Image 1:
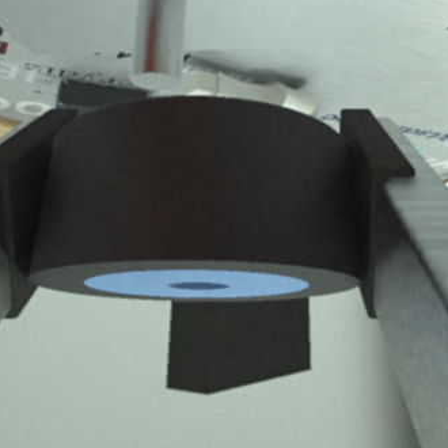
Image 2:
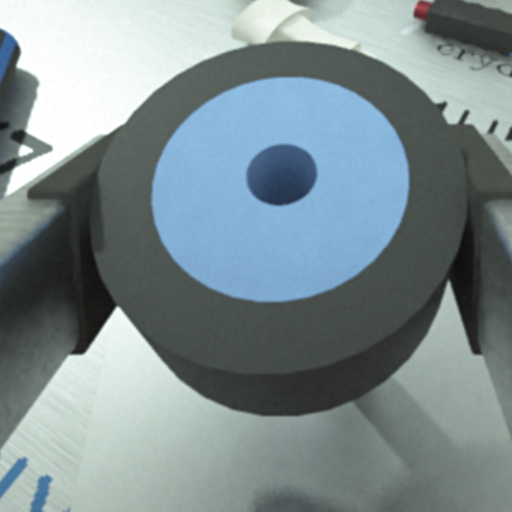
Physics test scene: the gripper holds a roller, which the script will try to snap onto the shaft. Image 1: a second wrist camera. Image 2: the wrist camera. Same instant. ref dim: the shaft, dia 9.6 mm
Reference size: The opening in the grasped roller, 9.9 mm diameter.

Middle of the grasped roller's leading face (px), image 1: (204, 153)
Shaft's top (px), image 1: (155, 81)
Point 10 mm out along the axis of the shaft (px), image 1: (151, 134)
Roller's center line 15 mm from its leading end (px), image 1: (200, 240)
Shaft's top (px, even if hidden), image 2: (350, 289)
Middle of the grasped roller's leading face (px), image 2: (293, 243)
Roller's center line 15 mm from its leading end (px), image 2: (285, 198)
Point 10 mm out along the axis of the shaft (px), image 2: (351, 259)
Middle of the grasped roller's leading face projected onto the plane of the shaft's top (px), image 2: (297, 283)
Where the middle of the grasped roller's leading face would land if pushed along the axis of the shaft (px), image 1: (208, 84)
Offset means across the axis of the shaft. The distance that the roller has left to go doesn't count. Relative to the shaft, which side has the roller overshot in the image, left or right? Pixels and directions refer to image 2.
Left
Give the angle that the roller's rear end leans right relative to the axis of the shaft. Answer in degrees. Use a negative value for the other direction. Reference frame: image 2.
-1
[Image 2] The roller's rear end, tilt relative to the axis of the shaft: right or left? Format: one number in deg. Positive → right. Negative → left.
-1
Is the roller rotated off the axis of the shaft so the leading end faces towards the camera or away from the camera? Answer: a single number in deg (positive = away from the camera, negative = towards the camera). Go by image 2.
7
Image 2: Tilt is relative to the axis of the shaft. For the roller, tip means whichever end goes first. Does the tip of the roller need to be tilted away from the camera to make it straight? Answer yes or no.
no
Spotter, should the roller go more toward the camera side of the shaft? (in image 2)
Yes
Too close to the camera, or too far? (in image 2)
Too far.
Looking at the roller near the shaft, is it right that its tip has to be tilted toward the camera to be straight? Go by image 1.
Yes
